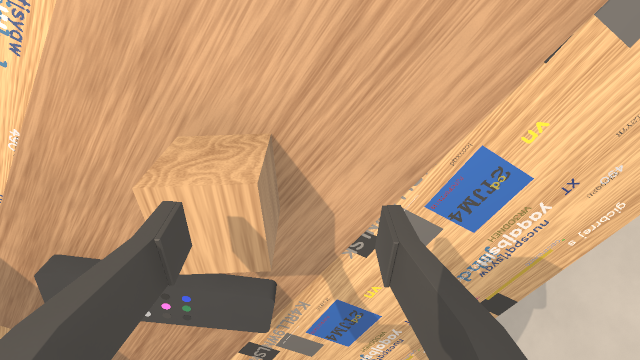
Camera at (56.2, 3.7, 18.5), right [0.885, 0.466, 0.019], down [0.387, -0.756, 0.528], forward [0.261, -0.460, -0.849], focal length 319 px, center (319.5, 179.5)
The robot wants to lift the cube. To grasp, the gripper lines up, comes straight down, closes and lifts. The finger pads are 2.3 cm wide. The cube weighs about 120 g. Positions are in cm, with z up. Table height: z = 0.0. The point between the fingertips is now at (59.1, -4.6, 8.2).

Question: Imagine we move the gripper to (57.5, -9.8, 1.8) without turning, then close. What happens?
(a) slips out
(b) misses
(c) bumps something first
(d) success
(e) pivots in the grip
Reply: d

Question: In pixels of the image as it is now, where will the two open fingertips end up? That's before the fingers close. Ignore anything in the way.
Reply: (173, 207) and (296, 209)

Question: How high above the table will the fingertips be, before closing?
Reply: 1.8 cm
